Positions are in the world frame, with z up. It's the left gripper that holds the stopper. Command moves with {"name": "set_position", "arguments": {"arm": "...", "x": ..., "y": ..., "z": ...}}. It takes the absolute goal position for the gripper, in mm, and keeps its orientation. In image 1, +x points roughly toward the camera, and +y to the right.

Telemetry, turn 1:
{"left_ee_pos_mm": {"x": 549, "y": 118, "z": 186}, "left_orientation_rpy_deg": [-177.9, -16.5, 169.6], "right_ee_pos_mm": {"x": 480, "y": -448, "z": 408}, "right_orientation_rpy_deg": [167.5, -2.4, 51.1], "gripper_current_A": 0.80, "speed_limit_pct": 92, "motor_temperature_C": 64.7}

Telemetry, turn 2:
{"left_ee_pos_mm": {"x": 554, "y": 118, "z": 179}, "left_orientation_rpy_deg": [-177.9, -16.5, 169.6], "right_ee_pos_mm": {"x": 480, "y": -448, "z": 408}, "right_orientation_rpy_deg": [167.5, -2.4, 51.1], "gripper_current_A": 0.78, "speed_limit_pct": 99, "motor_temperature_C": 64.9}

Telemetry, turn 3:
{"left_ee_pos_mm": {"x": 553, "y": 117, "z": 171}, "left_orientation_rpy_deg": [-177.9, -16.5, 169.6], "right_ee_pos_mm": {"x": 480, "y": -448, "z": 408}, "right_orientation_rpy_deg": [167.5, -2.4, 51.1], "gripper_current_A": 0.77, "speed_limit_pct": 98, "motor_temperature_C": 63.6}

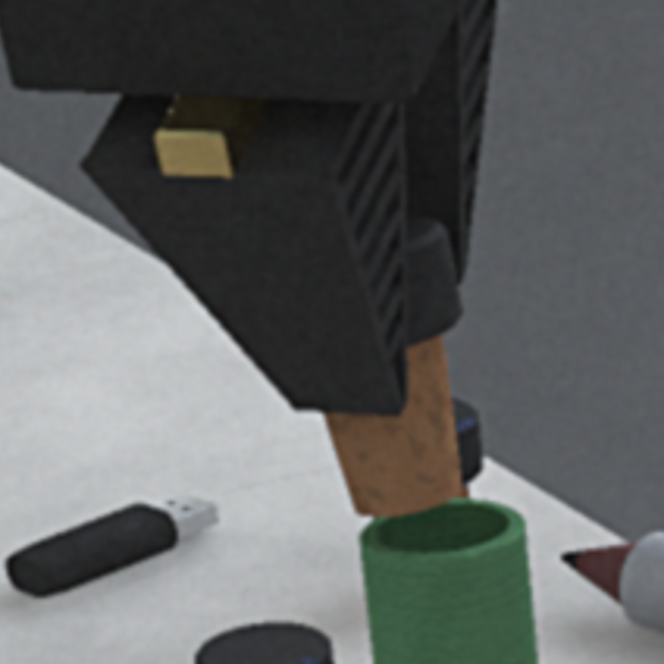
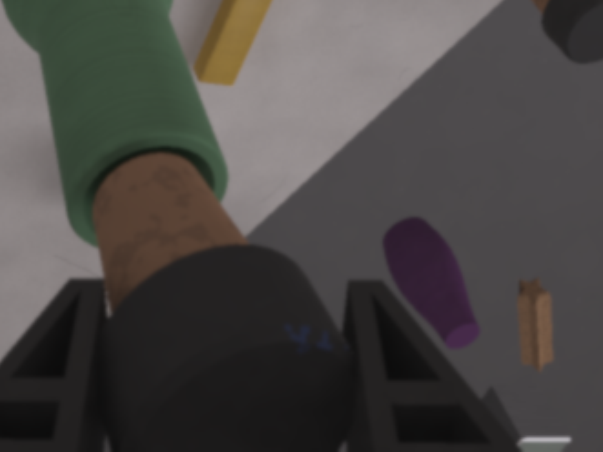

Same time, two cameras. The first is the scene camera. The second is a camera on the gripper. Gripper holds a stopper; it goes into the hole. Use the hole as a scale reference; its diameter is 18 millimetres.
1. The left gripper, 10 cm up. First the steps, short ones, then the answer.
Now at {"x": 553, "y": 117, "z": 171}
Move by {"x": 0, "y": 0, "z": 100}
x: 553 + 0 = 553
y: 117 + 0 = 117
z: 171 + 100 = 271
So: {"name": "set_position", "arguments": {"arm": "left", "x": 553, "y": 117, "z": 271}}
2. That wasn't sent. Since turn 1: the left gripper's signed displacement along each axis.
{"x": 4, "y": -1, "z": -15}
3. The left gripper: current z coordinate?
171
